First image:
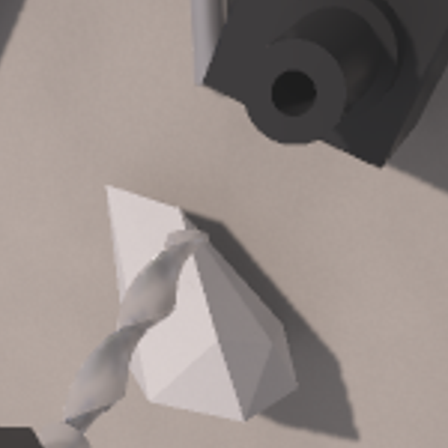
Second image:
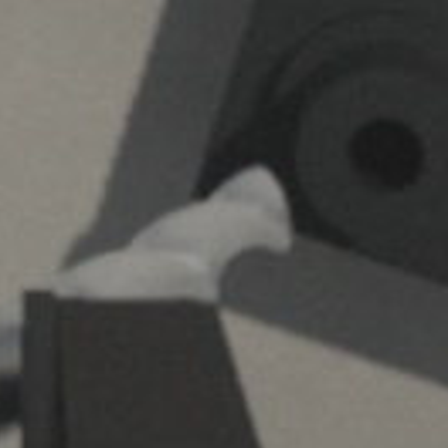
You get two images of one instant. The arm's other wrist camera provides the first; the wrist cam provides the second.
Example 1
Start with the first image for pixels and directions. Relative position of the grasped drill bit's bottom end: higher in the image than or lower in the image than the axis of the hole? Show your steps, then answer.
Leading end at (187, 238), hole at (293, 93)
Gap along the axis ≈ 28.4 mm
Pushed straight in, it lands at (272, 152)
Its miss has a component of 62.0 px toward the bottom of the picture
Scale that way ≈ 8.28 px/mm
Offset = 62.0 / 8.28 = 7.5 mm
Answer: Lower

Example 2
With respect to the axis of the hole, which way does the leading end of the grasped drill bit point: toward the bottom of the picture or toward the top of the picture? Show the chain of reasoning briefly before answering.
Leading end at (187, 238)
30 mm back along its center line: (72, 431)
If it were straight, that would be at (67, 358)
The difference has a component of 76.8 px toward the bottom of the picture
At about 9.22 px/mm, that's 76.8 / 9.22 = 8.3 mm
Its rear end leans asin(8.3 / 30) = 16° that way, so its leading end points toward the top of the picture
Answer: Up
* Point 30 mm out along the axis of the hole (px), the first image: (202, 178)
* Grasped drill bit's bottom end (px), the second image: (268, 209)
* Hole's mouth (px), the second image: (385, 156)
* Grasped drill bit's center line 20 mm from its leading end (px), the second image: (150, 281)
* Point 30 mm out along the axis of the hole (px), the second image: (395, 248)
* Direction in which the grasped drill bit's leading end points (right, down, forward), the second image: [0.44, -0.03, 0.90]
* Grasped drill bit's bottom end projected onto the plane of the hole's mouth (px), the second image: (279, 128)
